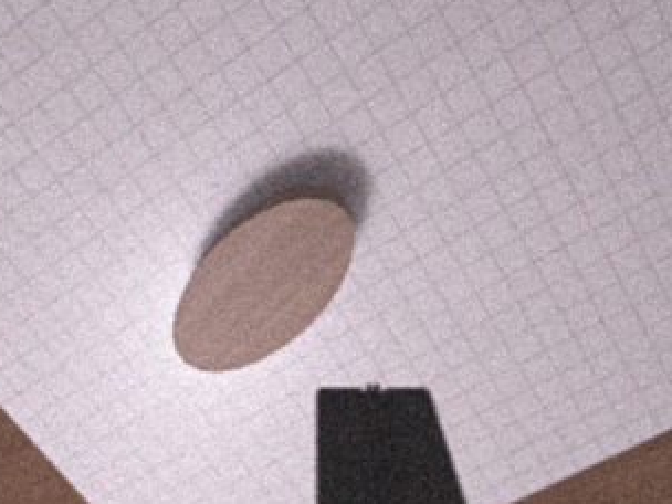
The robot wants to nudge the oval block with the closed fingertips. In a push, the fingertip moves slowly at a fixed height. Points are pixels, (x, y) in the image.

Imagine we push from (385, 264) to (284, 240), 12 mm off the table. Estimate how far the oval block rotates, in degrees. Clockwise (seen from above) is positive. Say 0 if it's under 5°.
-28
